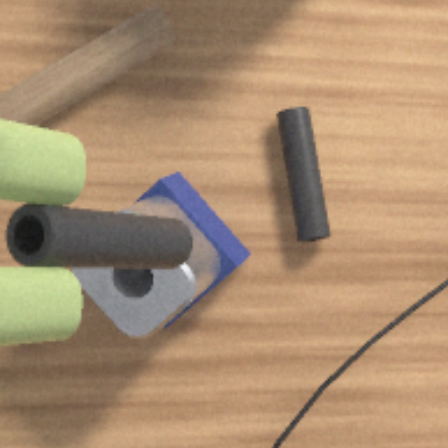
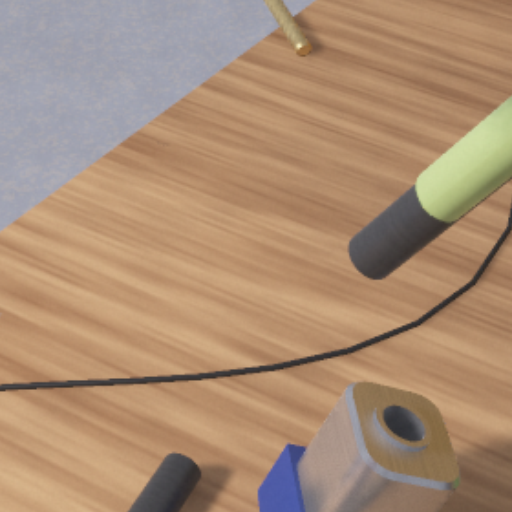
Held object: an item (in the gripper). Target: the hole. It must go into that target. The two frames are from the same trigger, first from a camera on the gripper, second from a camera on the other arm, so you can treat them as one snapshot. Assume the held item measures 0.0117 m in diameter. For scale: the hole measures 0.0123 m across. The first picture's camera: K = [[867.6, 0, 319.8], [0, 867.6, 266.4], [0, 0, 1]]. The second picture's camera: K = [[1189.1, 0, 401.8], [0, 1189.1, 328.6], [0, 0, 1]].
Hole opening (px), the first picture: [132, 278]
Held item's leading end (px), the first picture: [171, 243]
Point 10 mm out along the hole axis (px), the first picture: [120, 286]
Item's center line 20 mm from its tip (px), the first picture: [116, 240]
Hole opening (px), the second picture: [404, 423]
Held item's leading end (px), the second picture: [370, 256]
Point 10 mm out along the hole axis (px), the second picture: [423, 396]
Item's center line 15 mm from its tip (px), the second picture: [409, 224]
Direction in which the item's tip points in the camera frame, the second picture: [-0.58, 0.41, 0.70]
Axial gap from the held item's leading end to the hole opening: 43.7 mm
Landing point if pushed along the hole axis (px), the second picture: [287, 389]
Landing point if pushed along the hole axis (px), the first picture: [219, 213]
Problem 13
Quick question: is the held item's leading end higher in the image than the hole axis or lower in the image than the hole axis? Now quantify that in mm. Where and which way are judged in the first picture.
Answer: 19.5 mm higher
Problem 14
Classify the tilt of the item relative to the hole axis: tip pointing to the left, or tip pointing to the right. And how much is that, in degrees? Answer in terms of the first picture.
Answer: 17° right
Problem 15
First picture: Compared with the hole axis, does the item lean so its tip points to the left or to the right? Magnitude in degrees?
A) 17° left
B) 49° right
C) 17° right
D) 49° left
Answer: C
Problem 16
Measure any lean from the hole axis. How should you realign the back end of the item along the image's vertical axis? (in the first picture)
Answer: Tilt it down
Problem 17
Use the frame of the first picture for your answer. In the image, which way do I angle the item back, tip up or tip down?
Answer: Tip up
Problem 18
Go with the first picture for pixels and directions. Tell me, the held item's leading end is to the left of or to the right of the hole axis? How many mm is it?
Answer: 26.0 mm right
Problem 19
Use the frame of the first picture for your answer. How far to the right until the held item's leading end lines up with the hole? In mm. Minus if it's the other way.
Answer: -26.0
